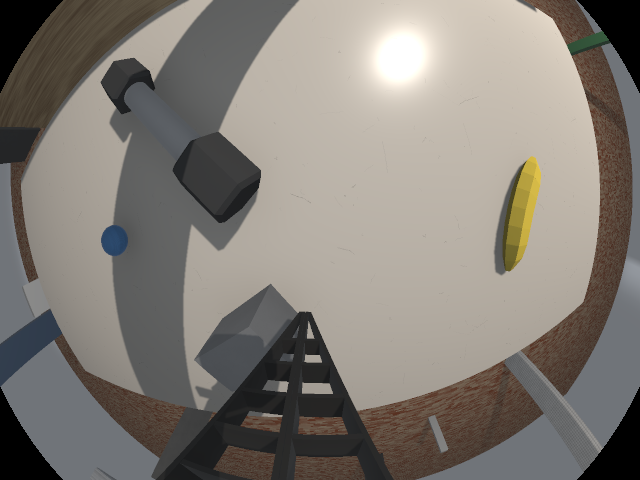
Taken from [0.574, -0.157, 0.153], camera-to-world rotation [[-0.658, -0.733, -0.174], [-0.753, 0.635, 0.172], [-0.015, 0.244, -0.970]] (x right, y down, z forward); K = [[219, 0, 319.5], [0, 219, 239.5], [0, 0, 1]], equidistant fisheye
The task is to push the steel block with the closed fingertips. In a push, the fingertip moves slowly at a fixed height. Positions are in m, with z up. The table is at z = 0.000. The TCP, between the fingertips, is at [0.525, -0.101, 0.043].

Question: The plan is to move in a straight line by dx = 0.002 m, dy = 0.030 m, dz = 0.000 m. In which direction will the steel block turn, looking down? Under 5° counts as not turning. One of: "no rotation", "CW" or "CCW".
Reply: no rotation

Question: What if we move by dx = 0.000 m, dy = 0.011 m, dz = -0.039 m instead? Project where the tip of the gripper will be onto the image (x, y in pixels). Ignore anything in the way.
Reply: [298, 294]

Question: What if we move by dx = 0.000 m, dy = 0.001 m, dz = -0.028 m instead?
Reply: [306, 294]
